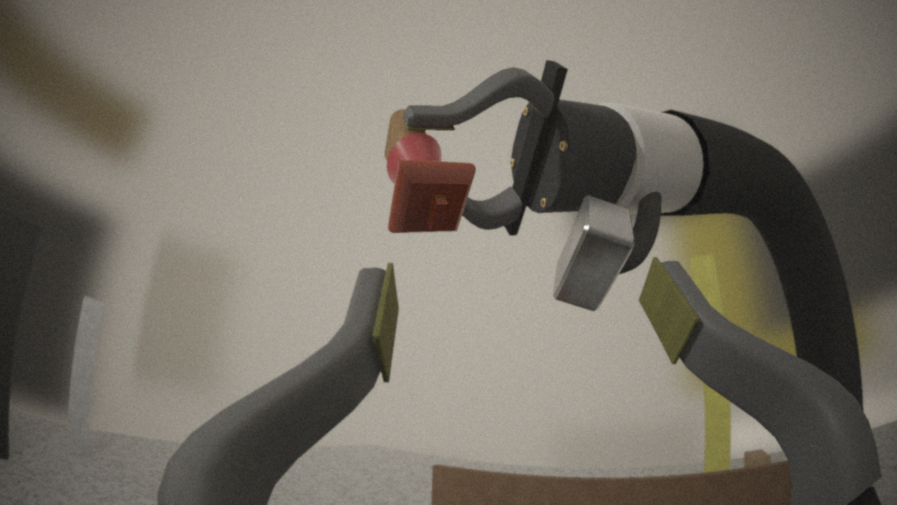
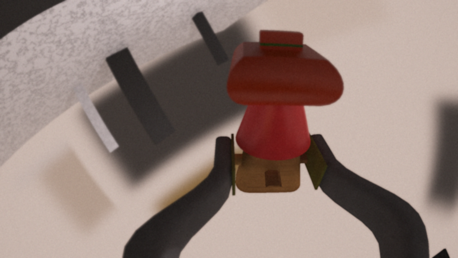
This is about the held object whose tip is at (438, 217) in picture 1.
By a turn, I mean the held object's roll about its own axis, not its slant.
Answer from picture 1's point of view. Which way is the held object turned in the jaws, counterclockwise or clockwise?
Clockwise
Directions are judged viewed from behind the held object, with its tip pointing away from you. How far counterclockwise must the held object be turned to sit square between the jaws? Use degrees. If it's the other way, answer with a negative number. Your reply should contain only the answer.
-4
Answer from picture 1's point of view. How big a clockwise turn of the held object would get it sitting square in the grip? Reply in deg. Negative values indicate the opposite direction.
-4
